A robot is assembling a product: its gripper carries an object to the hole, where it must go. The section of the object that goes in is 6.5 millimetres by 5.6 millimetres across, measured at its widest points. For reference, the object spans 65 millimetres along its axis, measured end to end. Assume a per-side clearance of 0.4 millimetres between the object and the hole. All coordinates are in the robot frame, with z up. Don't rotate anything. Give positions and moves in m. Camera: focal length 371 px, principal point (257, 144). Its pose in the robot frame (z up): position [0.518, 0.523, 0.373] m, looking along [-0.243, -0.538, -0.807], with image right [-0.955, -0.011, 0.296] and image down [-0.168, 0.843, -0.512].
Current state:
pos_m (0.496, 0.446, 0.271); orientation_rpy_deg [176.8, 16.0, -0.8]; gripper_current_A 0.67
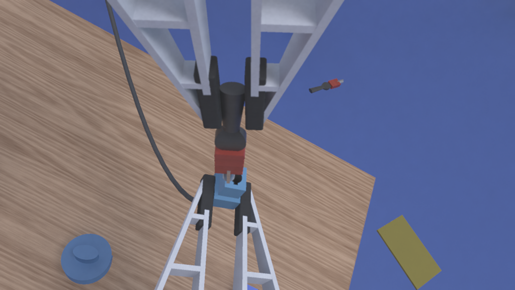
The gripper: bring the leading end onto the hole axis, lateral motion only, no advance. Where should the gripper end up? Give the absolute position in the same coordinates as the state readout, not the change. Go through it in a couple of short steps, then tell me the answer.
Now at (0.496, 0.446, 0.271)
Move by (-0.006, -0.004, 0.000)
x: 0.496 - 0.006 = 0.490
y: 0.446 - 0.004 = 0.442
z: 0.271 + 0.000 = 0.271
Final answer: (0.490, 0.442, 0.271)

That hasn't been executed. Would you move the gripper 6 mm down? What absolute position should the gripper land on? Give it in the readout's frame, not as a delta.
(0.496, 0.446, 0.265)
